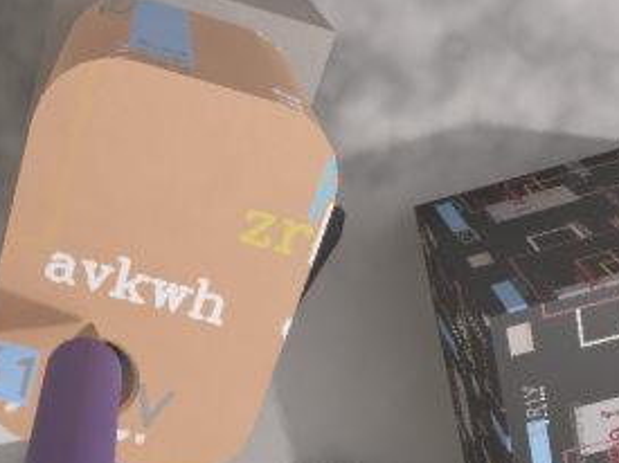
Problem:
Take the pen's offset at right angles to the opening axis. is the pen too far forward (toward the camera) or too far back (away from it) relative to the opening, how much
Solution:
too far forward, 9.9 mm
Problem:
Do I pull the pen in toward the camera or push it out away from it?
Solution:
Push it out away from the camera, 9.9 mm.
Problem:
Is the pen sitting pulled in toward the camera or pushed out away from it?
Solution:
Pulled in toward the camera, 9.9 mm.
